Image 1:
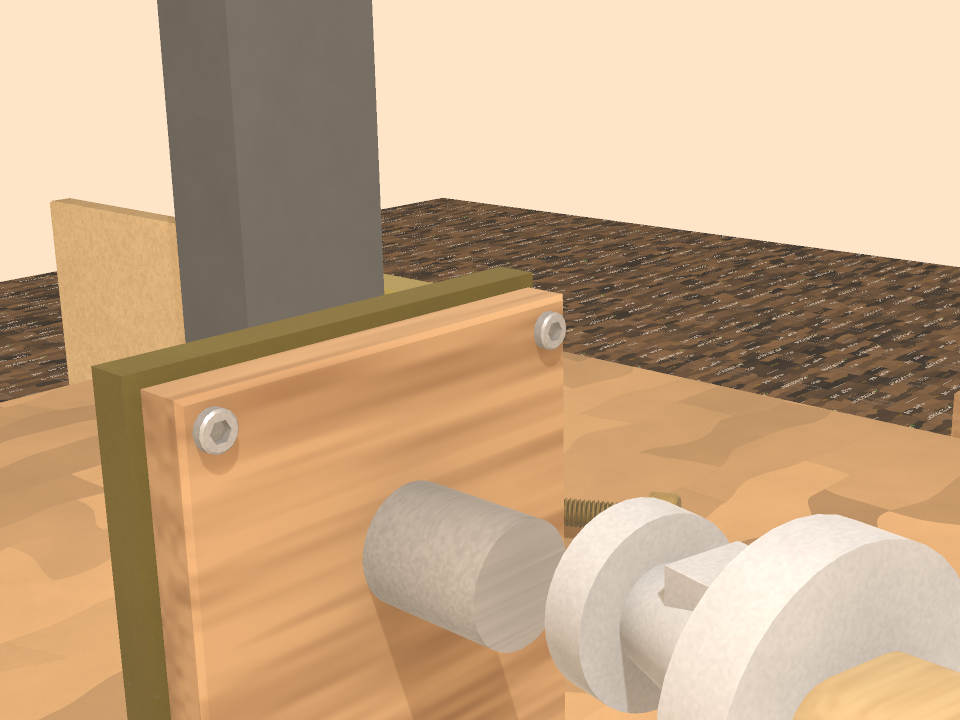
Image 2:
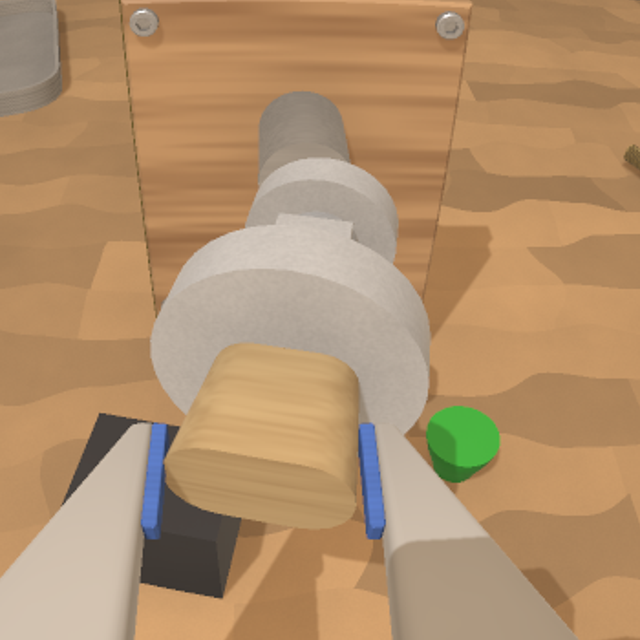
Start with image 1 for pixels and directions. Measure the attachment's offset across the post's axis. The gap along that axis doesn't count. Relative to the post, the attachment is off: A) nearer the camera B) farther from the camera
B

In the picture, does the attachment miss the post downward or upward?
It misses upward in the picture.

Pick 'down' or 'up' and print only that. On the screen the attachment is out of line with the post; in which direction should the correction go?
down

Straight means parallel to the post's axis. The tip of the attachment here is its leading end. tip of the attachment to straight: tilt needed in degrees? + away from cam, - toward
-10°

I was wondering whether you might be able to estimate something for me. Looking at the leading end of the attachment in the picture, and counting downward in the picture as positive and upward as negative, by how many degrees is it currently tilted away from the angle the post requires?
-6°

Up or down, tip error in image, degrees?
Up 6°

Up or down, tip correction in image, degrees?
Down 6°
